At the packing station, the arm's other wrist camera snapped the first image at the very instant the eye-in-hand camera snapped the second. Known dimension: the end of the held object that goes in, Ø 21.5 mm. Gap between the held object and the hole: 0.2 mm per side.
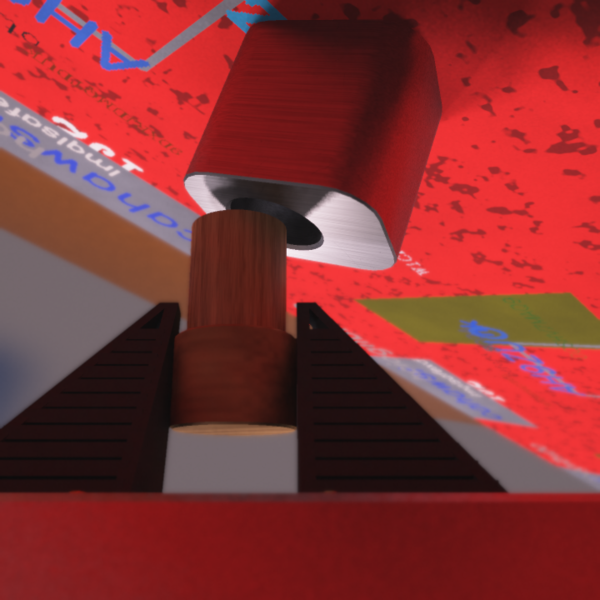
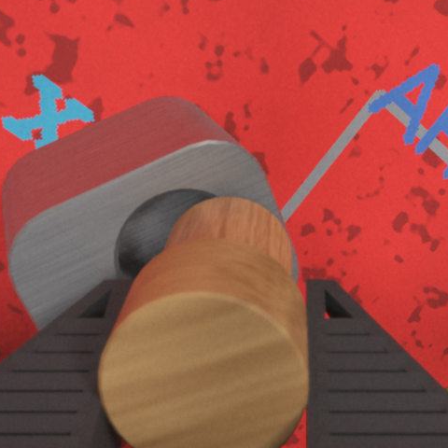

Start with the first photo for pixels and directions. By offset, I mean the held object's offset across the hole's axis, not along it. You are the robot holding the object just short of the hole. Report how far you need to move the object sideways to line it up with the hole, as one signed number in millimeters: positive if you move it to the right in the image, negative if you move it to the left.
+7.0 mm
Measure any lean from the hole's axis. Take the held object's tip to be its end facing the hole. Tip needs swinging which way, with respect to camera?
Toward the camera.
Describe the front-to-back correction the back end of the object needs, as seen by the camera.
Leaning away from the camera
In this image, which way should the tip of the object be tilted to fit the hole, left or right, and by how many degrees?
Right, 18 degrees
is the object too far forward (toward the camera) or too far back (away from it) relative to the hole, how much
too far back, 1.5 mm
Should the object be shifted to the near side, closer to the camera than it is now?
Yes
